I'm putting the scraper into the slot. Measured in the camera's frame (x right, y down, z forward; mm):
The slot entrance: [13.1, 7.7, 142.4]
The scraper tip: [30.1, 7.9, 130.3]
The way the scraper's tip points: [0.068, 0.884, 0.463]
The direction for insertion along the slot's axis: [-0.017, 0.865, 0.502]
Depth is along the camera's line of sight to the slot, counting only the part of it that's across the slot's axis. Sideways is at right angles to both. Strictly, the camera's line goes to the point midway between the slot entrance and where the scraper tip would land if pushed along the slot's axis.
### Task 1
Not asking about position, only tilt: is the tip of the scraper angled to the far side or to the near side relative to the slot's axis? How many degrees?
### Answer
Near side, 1 degree
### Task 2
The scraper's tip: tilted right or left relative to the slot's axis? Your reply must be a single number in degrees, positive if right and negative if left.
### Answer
5
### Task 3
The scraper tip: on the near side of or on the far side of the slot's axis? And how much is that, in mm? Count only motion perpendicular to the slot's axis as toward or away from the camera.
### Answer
Near side, 7.0 mm
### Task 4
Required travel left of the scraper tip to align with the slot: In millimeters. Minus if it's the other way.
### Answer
18.7
